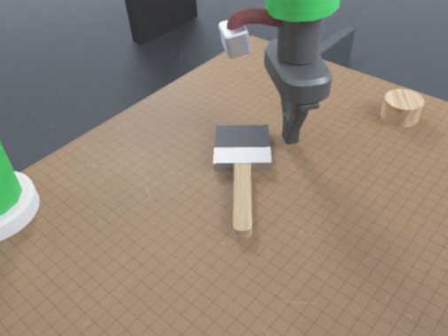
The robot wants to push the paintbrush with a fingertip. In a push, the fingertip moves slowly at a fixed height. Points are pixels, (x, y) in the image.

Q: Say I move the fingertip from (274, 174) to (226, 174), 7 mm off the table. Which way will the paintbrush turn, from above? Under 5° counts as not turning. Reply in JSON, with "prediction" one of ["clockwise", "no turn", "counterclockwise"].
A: {"prediction": "clockwise"}
